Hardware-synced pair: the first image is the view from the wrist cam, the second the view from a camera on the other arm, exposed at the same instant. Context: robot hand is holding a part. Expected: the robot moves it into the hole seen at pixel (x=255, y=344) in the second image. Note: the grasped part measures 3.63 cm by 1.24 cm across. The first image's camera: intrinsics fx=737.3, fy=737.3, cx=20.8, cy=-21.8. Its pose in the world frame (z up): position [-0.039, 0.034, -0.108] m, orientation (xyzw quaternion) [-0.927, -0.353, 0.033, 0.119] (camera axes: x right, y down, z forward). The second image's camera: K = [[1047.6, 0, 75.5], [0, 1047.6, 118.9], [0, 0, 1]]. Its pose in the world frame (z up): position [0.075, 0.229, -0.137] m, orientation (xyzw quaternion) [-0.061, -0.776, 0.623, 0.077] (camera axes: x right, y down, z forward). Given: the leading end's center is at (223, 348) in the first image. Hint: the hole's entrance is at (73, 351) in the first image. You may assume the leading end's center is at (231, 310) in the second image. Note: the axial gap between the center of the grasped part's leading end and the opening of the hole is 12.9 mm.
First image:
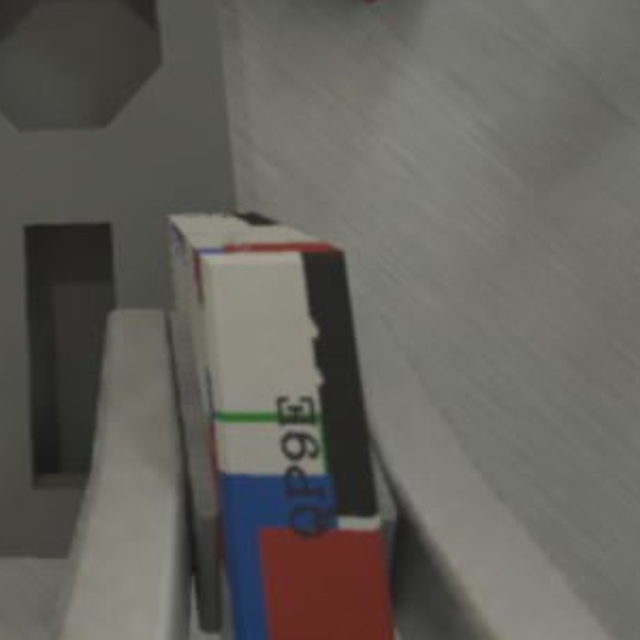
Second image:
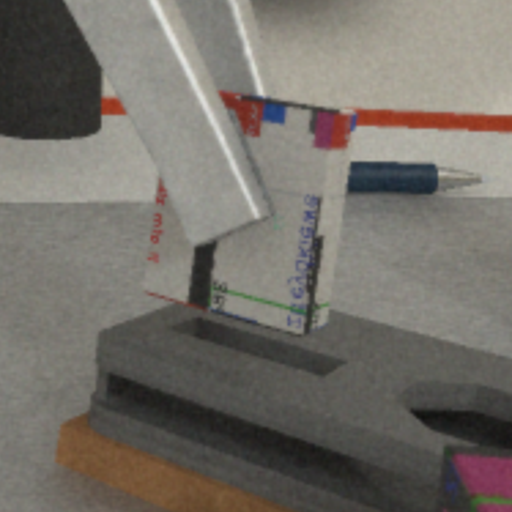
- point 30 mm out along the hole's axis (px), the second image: (272, 216)
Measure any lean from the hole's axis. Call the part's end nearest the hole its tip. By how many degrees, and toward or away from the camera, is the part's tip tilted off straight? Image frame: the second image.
2 degrees, toward the camera.
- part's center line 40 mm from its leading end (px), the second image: (258, 120)
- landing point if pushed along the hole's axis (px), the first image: (208, 328)
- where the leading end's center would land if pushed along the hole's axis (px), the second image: (224, 370)
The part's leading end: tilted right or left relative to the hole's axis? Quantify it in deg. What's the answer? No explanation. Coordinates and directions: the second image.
0 degrees
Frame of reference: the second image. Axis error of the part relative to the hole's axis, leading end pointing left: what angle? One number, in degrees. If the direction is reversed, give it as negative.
0
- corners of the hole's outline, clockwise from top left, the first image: (22, 224), (111, 222), (128, 489), (32, 489)
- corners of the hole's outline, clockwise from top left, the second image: (166, 328), (196, 316), (348, 361), (323, 377)
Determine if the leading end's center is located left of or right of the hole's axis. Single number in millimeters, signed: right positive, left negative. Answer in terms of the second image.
-6.0
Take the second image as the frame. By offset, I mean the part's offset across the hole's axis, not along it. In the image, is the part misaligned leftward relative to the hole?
Yes
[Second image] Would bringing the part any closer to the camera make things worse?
Yes
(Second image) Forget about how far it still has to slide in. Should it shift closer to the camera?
No
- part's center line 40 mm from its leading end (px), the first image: (286, 465)
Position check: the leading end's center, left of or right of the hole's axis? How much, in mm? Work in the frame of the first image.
right, 21.3 mm
